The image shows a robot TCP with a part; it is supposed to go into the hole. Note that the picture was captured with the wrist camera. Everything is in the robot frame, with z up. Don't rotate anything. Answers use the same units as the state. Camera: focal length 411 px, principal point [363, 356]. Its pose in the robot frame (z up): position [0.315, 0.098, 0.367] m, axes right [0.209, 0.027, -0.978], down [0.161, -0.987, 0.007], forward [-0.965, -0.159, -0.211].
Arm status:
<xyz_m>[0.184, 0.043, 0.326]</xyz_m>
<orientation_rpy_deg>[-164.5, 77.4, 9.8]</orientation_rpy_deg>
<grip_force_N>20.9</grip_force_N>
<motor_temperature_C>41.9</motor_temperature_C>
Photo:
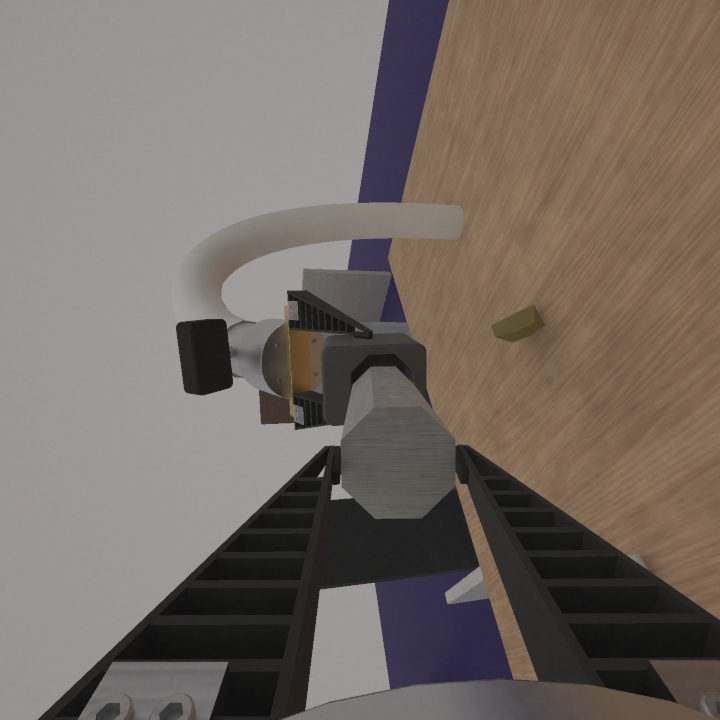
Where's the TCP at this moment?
[0.184, 0.043, 0.326]
